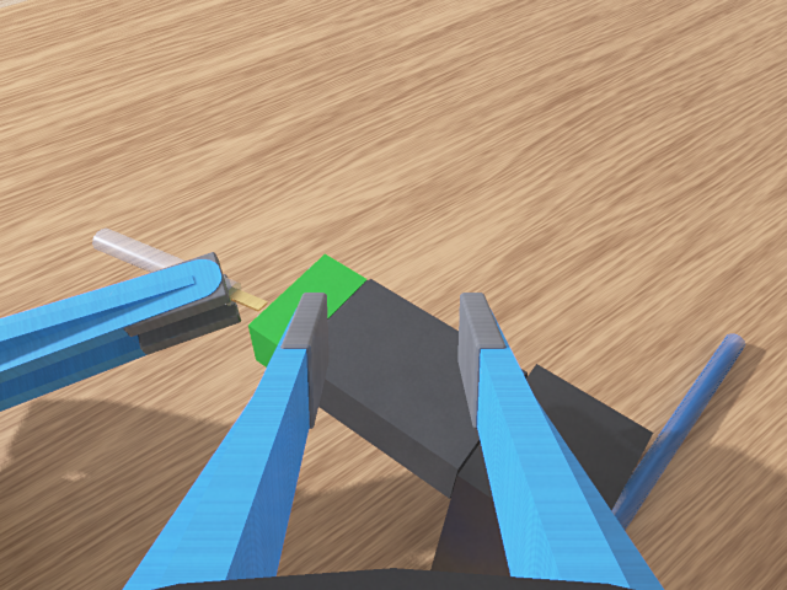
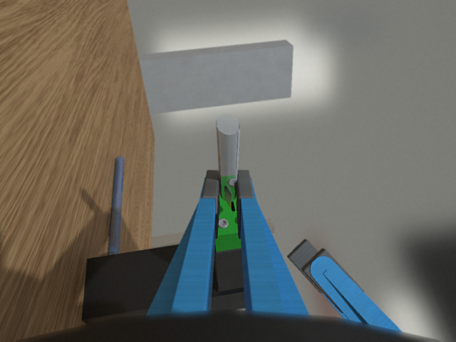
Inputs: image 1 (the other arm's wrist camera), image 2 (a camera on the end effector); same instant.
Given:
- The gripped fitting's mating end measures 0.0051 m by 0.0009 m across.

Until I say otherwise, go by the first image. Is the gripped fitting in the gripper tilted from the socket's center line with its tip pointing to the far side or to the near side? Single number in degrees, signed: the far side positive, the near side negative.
3
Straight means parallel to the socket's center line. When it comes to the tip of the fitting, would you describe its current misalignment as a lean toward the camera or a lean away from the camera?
Away
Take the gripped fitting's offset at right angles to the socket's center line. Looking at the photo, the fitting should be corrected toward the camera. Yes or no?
Yes
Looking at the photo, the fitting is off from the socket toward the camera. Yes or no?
No
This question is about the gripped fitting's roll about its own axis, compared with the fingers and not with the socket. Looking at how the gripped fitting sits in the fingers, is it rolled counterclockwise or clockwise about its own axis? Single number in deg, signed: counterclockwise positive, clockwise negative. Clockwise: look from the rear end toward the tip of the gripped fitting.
27
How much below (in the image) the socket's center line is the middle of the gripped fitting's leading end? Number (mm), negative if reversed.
3.3
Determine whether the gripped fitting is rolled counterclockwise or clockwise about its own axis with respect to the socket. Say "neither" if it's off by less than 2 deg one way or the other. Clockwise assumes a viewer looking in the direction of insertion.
Counterclockwise
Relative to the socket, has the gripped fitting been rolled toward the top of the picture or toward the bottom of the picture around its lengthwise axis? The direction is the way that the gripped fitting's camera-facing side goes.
Up
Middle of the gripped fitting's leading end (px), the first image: (263, 306)
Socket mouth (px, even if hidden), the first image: (285, 307)
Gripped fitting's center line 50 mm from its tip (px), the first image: (130, 250)
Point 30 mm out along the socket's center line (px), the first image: (212, 260)
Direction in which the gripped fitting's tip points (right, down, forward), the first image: [0.90, 0.35, -0.26]
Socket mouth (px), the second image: (232, 206)
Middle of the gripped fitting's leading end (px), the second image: (227, 203)
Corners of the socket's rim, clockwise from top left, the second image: (229, 201), (233, 201), (235, 211), (232, 211)
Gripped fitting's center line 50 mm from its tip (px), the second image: (227, 144)
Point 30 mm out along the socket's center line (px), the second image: (232, 166)
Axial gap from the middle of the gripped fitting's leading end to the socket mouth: 7.0 mm
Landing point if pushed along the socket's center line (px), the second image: (228, 211)
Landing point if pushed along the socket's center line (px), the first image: (280, 318)
